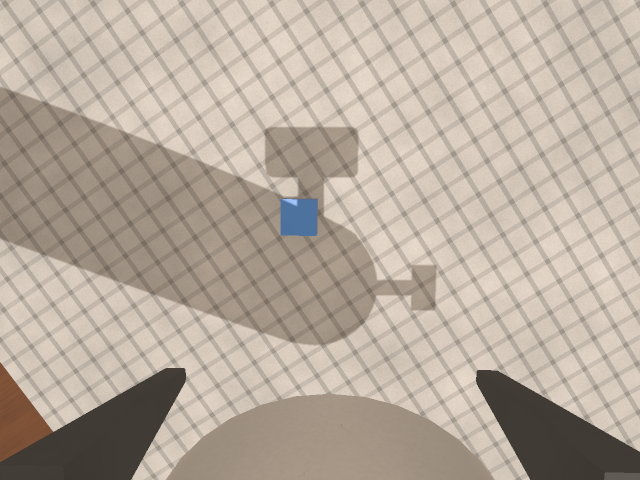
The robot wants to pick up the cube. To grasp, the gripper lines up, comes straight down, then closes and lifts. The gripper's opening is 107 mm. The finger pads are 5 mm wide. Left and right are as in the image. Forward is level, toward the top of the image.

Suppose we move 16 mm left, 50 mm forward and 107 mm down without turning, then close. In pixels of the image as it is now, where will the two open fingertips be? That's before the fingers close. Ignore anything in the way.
(216, 219) and (392, 219)

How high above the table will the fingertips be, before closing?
9 mm

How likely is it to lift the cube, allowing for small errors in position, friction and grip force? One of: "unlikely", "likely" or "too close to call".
likely
